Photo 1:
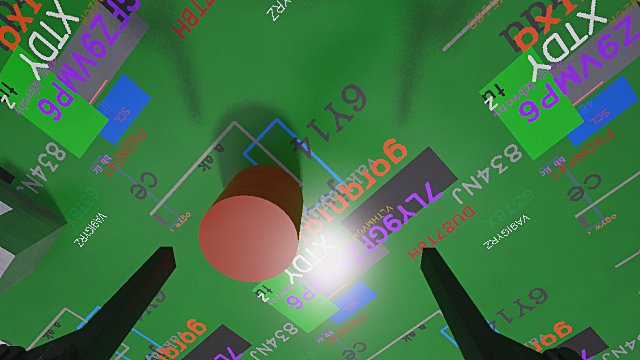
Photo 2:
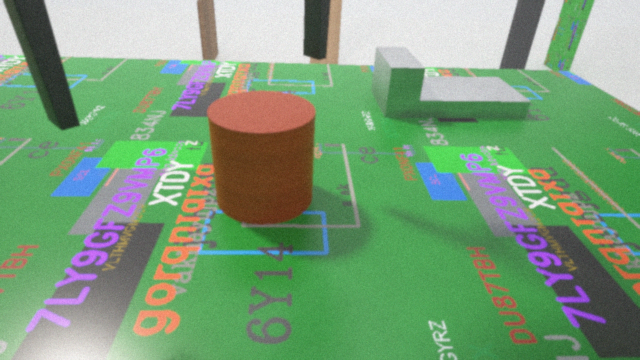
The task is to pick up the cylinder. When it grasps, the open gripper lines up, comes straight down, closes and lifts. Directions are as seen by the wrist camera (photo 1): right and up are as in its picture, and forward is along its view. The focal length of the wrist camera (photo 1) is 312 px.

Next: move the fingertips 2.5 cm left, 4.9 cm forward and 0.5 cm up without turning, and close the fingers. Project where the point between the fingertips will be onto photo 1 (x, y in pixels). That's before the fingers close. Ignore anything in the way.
(261, 228)

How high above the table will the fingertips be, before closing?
1.9 cm

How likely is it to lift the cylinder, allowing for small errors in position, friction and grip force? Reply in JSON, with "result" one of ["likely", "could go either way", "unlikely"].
{"result": "likely"}

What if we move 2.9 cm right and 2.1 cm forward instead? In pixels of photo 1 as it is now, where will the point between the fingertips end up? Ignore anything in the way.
(358, 247)

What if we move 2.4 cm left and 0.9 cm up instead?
(240, 235)
